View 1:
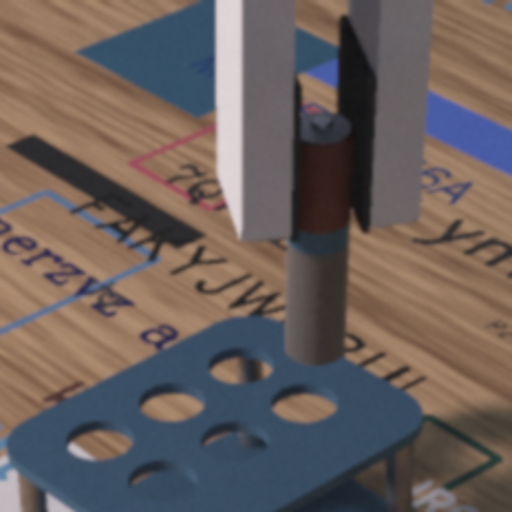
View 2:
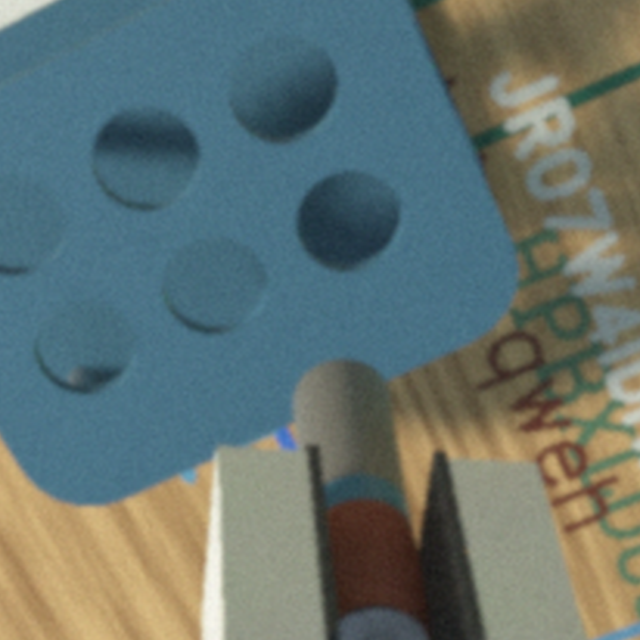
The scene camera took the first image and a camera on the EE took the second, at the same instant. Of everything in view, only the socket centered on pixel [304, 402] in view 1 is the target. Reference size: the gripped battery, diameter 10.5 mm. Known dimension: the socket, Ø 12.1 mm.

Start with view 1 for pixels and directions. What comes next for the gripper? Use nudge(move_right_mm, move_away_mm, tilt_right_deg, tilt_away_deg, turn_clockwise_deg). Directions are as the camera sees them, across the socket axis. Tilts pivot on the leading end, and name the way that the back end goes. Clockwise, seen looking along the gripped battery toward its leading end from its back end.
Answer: nudge(-1.8, 12.6, -1, 4, 0)
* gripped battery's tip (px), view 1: (314,348)
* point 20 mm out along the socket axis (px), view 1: (304,308)
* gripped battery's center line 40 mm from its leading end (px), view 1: (320,148)
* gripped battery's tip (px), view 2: (341,399)
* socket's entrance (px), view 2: (349,222)
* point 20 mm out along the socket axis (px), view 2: (363,292)
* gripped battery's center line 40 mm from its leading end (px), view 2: (371,624)
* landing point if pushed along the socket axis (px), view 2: (330,324)
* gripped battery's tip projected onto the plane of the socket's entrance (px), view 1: (314,443)
